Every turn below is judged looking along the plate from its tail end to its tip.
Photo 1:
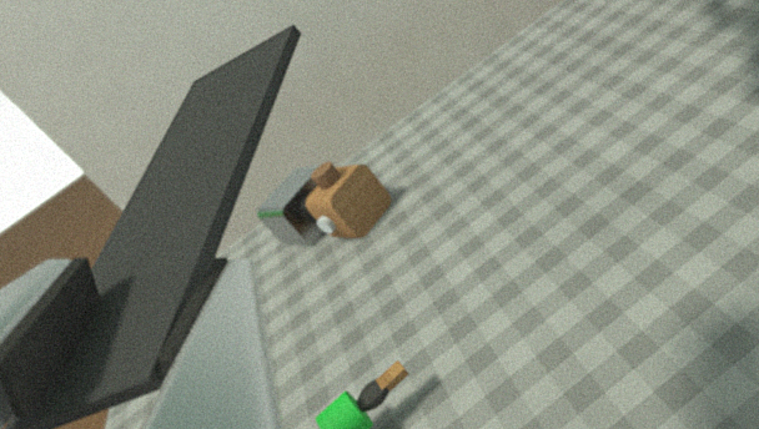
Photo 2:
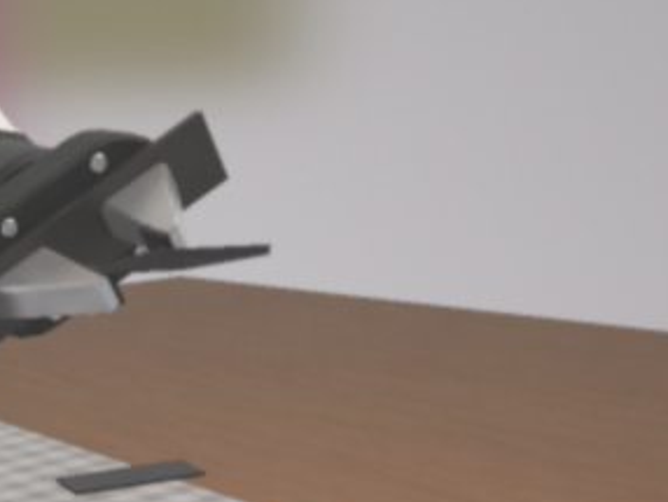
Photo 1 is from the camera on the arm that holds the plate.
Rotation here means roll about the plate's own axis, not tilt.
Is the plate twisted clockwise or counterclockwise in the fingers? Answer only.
Counterclockwise
